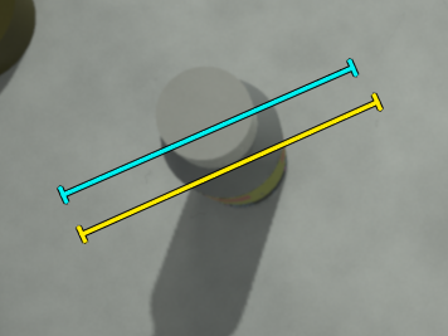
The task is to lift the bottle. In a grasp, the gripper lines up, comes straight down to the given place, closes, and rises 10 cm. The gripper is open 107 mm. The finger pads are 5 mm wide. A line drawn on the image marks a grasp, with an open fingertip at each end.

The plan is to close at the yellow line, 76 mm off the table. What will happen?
It slips out of the fingers as they lift.
